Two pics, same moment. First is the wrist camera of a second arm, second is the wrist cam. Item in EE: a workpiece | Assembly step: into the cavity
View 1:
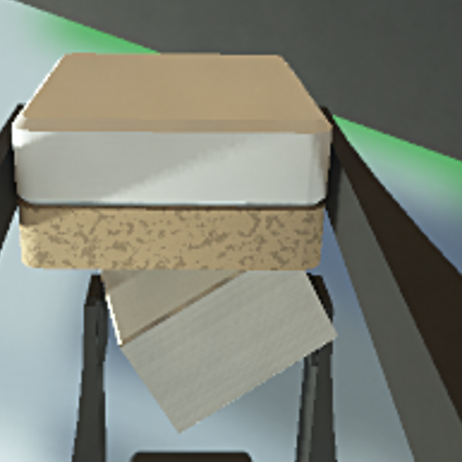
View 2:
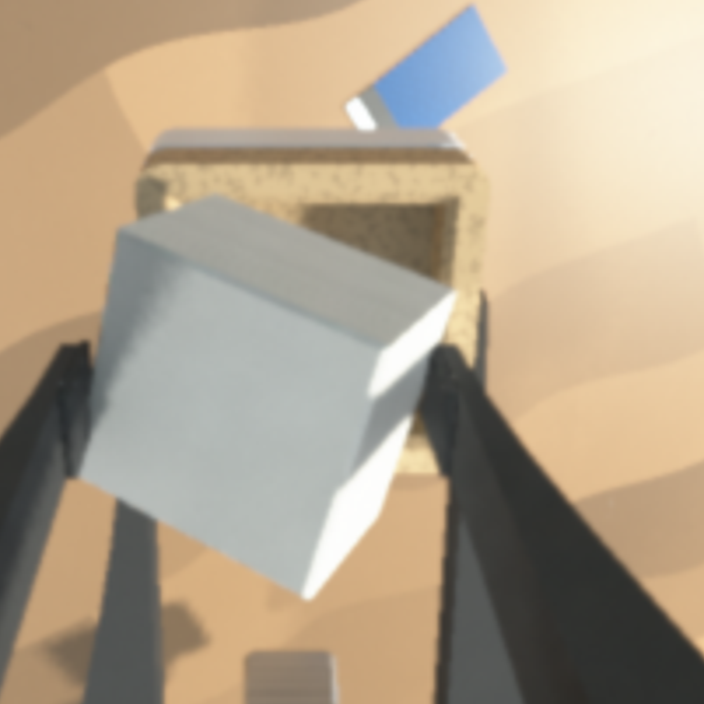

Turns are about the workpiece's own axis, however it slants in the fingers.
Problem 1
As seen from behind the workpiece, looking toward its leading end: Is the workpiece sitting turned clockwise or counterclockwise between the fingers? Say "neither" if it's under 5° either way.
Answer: clockwise

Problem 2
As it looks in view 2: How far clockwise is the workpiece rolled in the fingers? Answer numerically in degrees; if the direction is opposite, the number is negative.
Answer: 14.9

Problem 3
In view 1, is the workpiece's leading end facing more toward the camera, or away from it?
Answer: toward
